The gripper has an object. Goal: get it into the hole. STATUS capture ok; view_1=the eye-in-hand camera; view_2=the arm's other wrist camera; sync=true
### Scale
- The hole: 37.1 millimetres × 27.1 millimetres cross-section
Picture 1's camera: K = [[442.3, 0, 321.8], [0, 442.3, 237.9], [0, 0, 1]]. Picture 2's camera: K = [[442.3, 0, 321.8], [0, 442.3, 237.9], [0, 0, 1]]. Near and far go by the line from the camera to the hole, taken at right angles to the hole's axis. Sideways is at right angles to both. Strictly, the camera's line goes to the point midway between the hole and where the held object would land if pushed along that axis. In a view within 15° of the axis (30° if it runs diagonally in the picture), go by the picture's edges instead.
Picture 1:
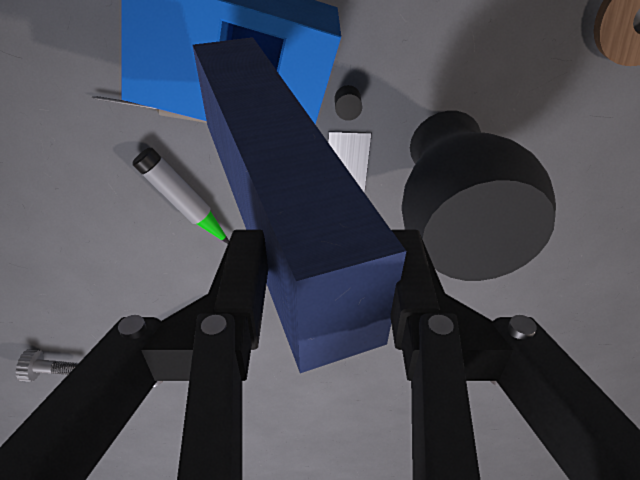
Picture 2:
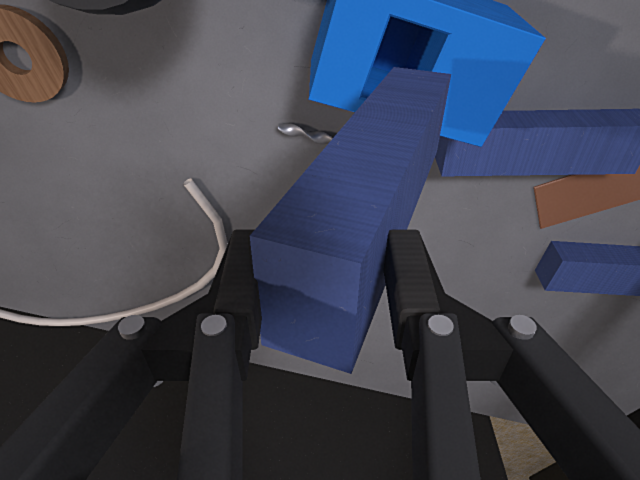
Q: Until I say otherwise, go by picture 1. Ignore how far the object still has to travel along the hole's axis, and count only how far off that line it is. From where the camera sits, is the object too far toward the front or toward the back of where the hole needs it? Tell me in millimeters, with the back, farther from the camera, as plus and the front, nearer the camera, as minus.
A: -4.7 mm
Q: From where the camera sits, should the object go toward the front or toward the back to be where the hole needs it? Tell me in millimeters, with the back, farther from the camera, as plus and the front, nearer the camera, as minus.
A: +4.7 mm
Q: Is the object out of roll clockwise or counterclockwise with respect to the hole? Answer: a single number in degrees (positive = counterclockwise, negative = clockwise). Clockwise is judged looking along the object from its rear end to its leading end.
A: +16.0
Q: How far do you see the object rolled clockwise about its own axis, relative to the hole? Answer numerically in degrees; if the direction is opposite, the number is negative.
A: -16.0
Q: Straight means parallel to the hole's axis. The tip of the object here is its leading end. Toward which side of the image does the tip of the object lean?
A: Left
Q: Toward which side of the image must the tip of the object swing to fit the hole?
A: Right
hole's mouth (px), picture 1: (245, 72)
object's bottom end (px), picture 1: (228, 83)
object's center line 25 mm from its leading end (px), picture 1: (243, 112)
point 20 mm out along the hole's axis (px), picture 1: (239, 88)
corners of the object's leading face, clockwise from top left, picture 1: (192, 44), (252, 37), (260, 116), (207, 125)
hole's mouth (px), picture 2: (403, 68)
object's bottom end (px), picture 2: (416, 110)
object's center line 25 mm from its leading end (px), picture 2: (403, 134)
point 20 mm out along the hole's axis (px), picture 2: (409, 85)
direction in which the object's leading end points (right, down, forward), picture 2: [0.35, -0.56, 0.75]
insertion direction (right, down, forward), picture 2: [0.00, -0.66, 0.75]
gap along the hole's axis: 30.6 mm
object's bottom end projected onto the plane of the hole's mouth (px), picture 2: (405, 81)
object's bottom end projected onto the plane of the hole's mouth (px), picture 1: (239, 58)
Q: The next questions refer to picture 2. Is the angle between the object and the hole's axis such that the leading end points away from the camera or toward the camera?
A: away
